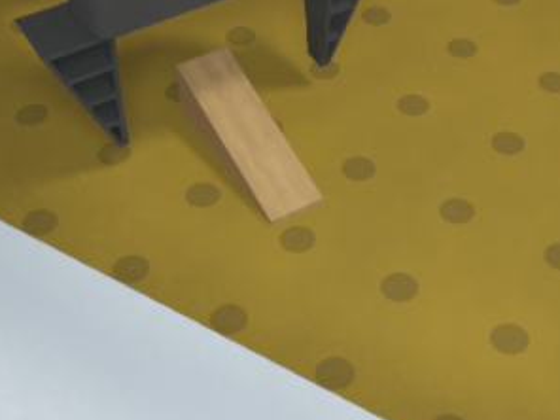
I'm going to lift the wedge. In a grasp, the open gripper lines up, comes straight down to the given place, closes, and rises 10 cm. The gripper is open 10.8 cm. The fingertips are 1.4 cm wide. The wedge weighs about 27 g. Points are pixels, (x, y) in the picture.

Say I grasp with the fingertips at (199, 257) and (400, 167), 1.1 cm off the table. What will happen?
The fingers miss it, and close on air.
